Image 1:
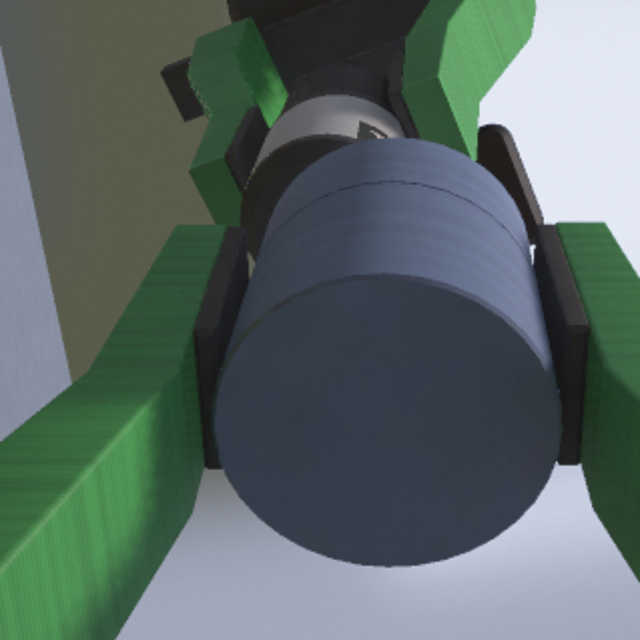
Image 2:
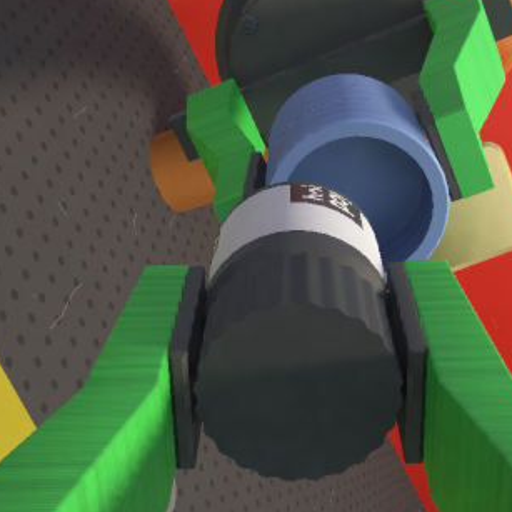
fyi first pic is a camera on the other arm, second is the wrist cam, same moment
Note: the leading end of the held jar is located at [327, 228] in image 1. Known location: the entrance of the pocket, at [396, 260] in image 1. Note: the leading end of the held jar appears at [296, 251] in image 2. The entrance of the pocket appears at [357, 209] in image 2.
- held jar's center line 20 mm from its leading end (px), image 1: [339, 168]
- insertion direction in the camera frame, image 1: [-0.02, 0.37, -0.93]
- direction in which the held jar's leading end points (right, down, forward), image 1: [-0.02, 0.37, -0.93]
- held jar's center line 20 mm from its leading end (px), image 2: [297, 320]
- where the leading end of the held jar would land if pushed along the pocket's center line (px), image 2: [295, 211]
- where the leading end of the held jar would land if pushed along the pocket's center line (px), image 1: [315, 286]
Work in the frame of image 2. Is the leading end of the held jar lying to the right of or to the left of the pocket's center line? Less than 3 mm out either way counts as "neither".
left
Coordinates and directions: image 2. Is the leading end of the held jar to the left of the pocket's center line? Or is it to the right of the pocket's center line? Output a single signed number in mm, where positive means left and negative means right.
10
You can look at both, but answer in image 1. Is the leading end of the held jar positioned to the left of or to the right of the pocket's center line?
left
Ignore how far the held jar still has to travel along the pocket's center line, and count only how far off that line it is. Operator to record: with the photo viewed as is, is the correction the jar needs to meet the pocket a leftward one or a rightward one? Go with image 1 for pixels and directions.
Rightward
